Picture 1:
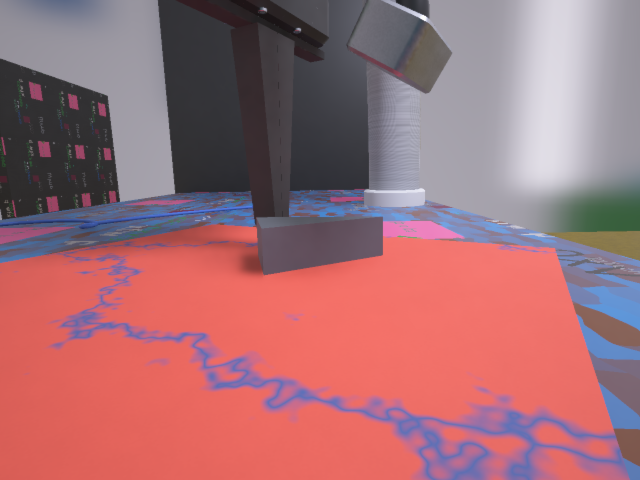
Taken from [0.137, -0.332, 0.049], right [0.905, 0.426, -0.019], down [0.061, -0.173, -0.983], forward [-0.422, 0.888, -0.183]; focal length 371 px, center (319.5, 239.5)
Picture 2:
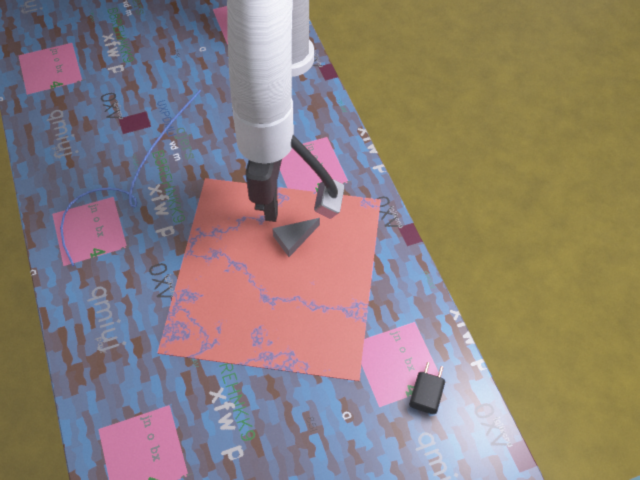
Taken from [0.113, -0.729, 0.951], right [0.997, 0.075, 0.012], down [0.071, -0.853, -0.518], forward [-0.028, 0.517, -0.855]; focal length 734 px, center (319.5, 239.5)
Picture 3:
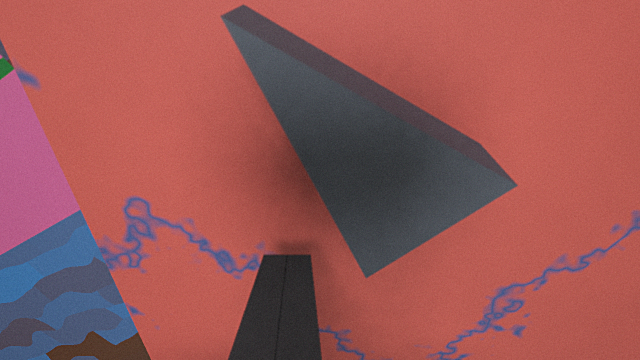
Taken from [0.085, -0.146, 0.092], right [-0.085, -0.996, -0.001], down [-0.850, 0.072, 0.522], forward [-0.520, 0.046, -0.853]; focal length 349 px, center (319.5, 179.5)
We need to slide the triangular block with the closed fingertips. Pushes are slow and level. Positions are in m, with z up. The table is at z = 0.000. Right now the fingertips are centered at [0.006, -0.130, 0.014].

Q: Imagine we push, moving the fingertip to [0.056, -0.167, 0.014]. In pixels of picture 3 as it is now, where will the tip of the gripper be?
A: [422, 104]

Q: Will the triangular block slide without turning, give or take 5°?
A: No.

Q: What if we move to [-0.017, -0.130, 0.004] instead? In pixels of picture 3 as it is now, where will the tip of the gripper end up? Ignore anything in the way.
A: [299, 294]

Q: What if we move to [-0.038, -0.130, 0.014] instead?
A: [306, 353]

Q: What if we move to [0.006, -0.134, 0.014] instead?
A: [303, 269]
